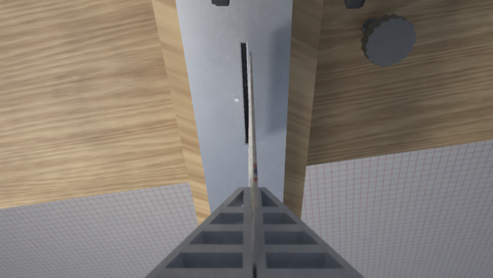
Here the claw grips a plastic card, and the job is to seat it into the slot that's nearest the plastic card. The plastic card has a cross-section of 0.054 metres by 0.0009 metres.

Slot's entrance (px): (245, 99)
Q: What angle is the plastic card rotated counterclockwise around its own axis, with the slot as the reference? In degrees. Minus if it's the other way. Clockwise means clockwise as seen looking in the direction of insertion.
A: -3
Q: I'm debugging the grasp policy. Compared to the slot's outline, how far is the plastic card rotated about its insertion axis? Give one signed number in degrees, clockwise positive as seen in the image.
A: 3°
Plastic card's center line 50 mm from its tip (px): (251, 179)
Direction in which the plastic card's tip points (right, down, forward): [0.00, -0.58, 0.81]
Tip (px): (249, 106)
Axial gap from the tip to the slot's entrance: 7.4 mm
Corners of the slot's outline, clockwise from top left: (240, 43), (246, 43), (250, 144), (245, 144)
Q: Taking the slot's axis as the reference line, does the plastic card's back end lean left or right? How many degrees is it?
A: 0 degrees
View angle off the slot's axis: 28 degrees
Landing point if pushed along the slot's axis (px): (249, 99)
